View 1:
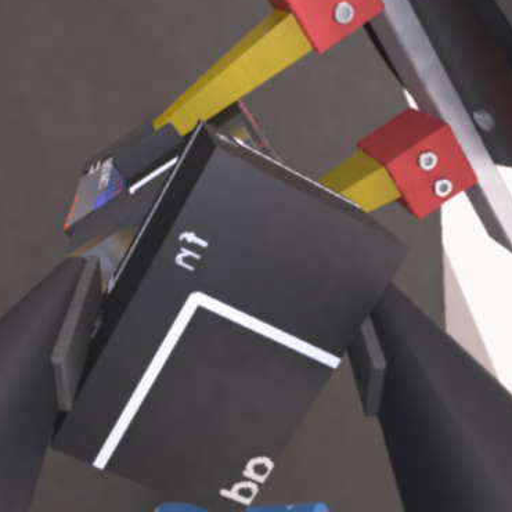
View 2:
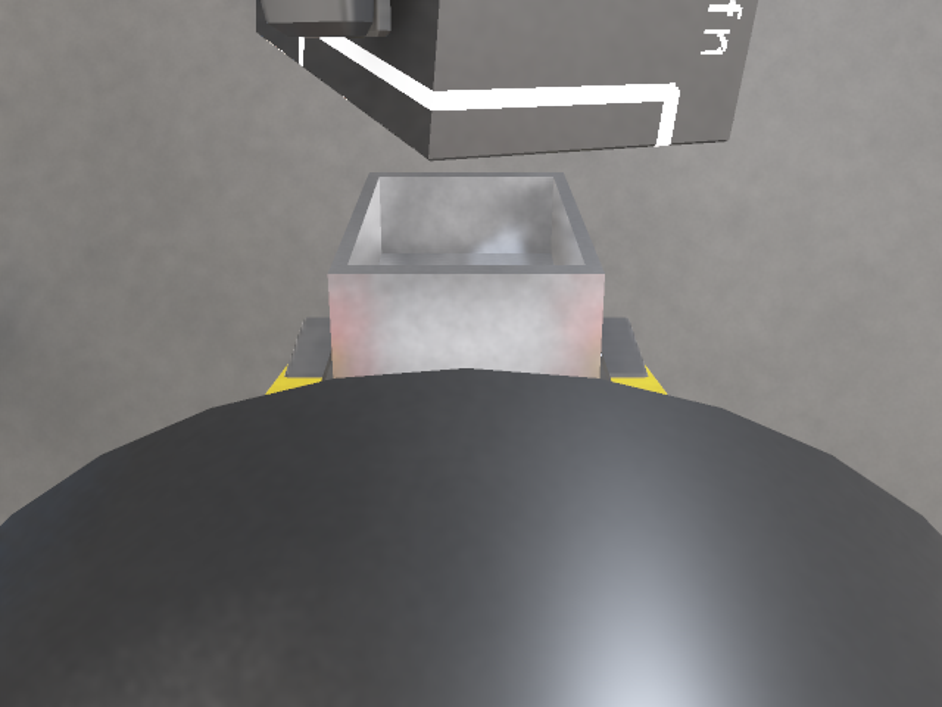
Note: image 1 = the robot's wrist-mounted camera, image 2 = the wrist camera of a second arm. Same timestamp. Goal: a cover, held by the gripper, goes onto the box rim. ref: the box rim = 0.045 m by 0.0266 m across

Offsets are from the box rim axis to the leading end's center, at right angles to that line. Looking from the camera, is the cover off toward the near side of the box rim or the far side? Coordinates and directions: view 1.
Near side
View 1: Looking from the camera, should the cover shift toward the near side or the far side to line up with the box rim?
Far side
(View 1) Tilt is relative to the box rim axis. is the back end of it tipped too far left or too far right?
right
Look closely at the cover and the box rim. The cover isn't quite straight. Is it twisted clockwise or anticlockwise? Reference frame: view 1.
anticlockwise
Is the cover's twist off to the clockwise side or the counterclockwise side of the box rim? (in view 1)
counterclockwise
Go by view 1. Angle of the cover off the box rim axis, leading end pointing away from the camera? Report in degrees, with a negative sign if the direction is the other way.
7.0
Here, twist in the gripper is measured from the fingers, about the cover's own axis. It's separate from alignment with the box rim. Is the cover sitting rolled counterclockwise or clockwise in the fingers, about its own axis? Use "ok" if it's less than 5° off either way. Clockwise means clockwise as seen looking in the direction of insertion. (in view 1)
clockwise
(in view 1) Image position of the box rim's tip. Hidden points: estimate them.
(191, 246)
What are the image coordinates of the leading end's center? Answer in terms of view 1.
(208, 277)
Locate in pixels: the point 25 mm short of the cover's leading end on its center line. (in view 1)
(227, 346)
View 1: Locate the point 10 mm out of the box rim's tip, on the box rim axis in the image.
(193, 270)
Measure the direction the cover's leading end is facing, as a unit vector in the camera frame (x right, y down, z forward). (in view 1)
[-0.09, -0.23, 0.97]
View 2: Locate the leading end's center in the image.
(465, 82)
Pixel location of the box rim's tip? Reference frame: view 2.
(466, 214)
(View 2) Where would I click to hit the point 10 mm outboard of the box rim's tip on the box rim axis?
(466, 127)
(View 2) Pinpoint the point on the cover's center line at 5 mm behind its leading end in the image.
(469, 34)
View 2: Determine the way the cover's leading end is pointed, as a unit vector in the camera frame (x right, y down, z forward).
[-0.09, 0.88, 0.46]
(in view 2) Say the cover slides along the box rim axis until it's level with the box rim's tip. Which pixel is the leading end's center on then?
(465, 220)
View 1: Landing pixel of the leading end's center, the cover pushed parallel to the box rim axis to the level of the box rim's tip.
(203, 239)
